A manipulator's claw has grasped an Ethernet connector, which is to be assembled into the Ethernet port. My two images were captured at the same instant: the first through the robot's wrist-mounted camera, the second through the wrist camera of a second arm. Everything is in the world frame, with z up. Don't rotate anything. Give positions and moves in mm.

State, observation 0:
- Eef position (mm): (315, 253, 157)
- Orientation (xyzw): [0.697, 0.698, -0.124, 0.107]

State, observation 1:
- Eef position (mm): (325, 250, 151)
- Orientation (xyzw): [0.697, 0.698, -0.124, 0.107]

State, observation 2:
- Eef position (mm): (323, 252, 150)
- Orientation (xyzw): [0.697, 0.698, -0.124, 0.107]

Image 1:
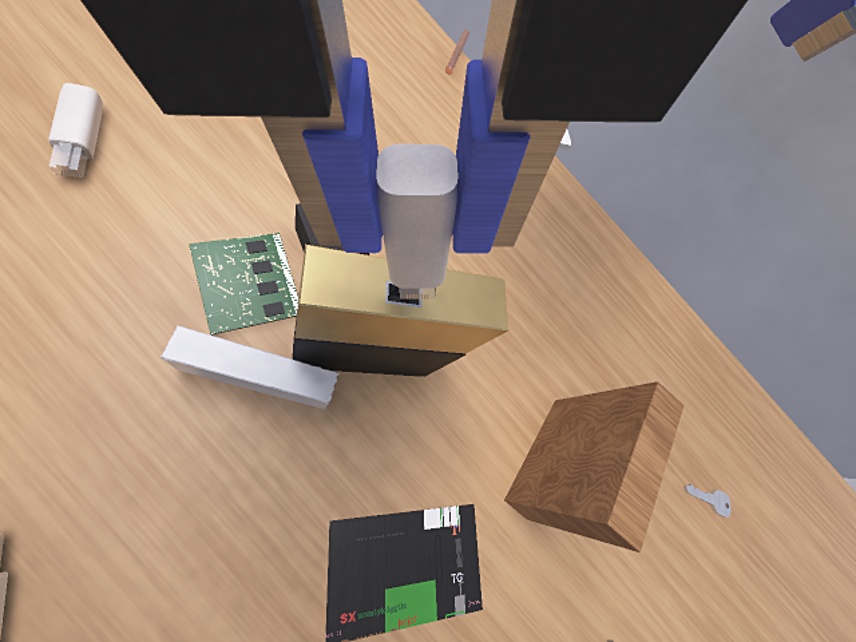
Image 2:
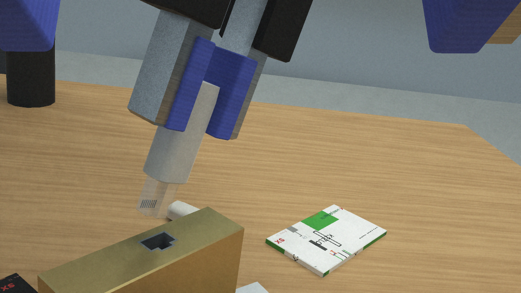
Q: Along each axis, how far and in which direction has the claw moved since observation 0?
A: (8, -1, -7)
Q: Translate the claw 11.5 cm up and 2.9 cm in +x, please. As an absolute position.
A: (352, 252, 265)
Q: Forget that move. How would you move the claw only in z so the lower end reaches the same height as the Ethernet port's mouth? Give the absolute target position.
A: (323, 252, 138)
